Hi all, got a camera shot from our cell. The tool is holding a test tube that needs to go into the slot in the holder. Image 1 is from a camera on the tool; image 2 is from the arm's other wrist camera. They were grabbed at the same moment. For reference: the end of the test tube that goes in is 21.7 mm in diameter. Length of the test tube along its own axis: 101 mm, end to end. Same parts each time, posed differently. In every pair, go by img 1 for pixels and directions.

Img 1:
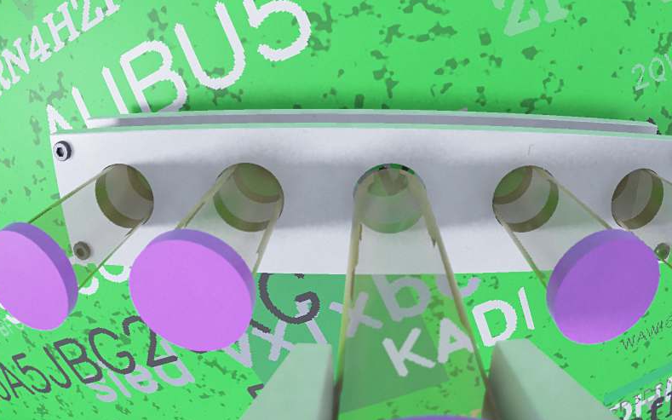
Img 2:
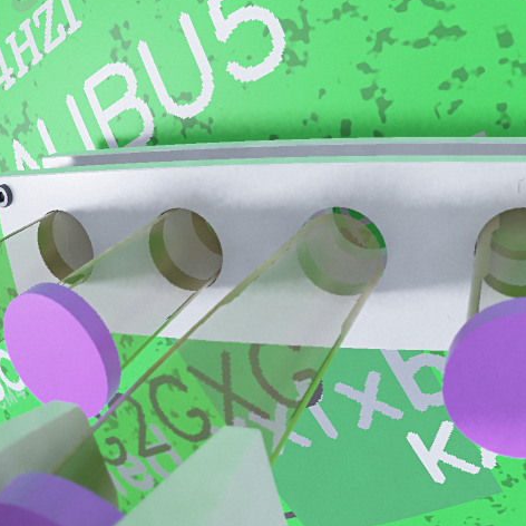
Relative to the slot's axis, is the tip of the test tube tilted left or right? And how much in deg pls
1° right
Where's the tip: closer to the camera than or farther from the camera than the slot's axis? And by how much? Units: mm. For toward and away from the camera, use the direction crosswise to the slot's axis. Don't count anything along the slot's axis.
0.3 mm farther
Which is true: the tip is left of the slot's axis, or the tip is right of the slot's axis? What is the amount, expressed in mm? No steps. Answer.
0.1 mm right
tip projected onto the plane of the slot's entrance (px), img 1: [390, 200]

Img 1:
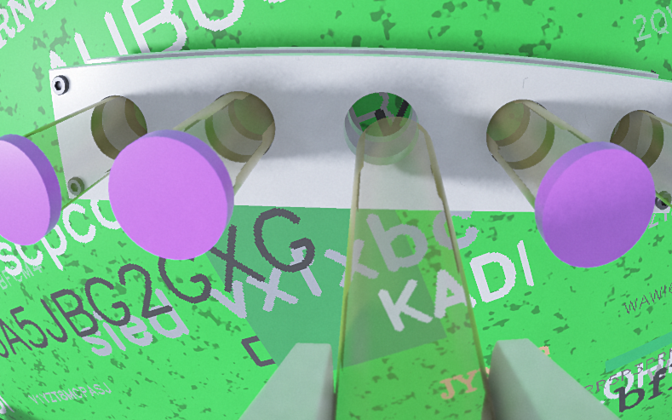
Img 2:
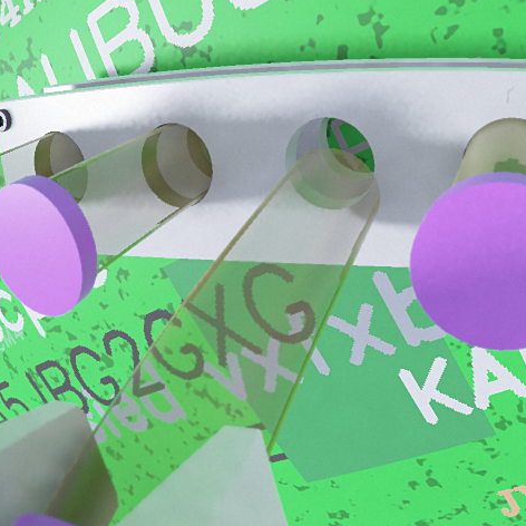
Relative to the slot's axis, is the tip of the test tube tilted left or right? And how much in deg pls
2° right
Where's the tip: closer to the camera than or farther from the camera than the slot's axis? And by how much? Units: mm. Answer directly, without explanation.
4.5 mm farther
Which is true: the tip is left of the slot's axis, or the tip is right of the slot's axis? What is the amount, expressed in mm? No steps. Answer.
3.1 mm right
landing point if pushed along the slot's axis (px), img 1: [393, 142]

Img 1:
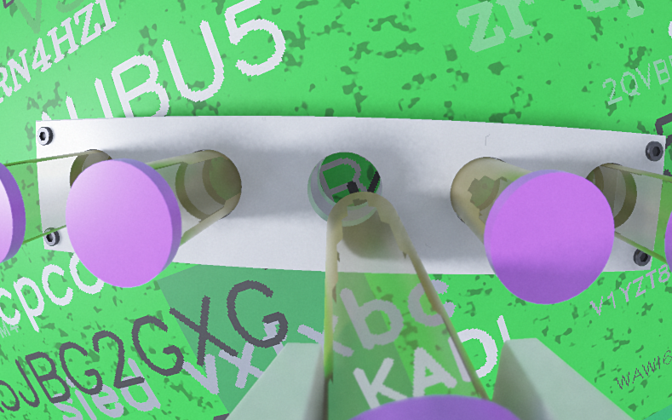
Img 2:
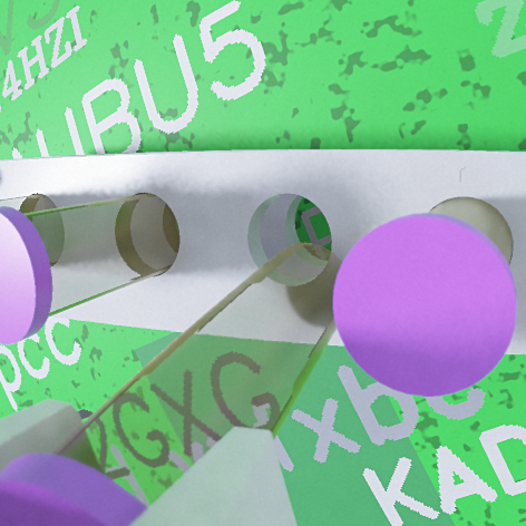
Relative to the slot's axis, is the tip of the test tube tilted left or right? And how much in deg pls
5° left
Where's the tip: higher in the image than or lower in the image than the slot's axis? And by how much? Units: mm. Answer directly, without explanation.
10.7 mm lower
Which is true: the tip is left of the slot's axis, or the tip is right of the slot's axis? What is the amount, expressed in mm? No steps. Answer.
5.5 mm right
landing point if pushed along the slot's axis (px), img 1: [363, 224]

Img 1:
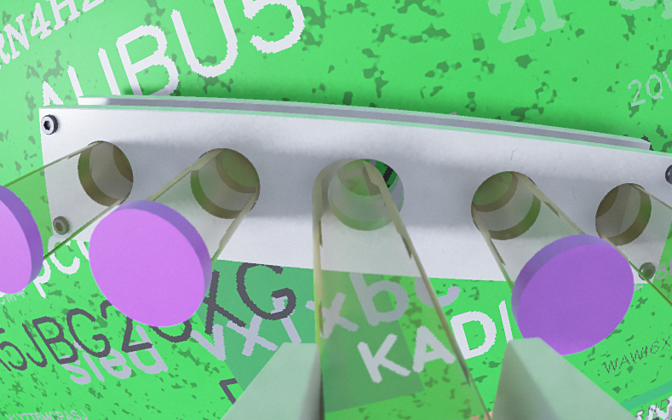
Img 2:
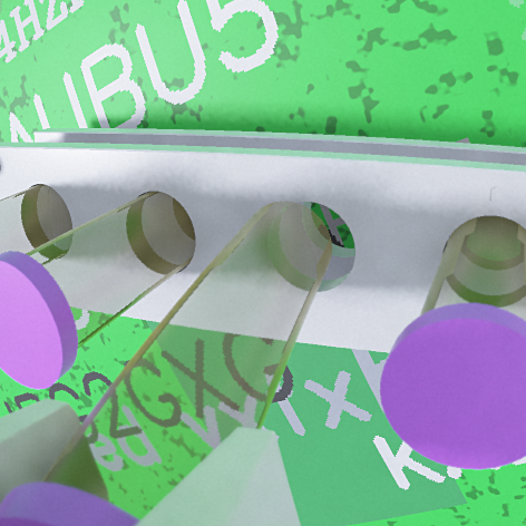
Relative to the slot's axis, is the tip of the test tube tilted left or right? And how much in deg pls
8° left
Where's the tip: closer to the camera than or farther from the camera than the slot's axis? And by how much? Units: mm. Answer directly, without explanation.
0.9 mm closer
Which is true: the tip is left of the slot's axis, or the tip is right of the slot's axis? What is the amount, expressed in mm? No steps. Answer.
5.0 mm left
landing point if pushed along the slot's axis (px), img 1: [349, 191]
